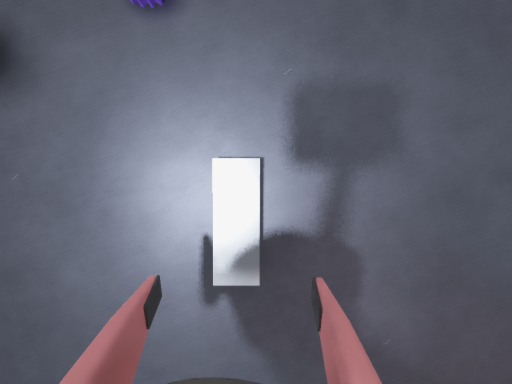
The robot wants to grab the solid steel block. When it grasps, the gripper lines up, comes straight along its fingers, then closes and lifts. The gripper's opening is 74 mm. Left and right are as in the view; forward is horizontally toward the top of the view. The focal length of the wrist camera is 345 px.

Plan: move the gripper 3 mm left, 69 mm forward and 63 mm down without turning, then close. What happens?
The fingers miss it, and close on air.

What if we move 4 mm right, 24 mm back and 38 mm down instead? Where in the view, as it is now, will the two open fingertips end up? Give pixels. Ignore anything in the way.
[185, 304] and [307, 306]

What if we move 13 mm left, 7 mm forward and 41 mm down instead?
[158, 252] and [280, 254]
